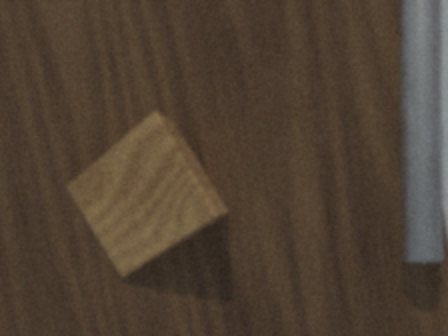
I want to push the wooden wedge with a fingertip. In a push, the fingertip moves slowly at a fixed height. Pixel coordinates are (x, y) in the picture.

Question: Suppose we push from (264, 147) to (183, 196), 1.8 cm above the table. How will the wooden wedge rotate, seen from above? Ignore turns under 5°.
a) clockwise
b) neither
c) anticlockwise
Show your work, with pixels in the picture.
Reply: In the picture, it goes mostly left.
The center of mass is at (157, 190).
The push's line passes below the center of mass.
Pushing left, below the center of mass, turns it clockwise.
Answer: a
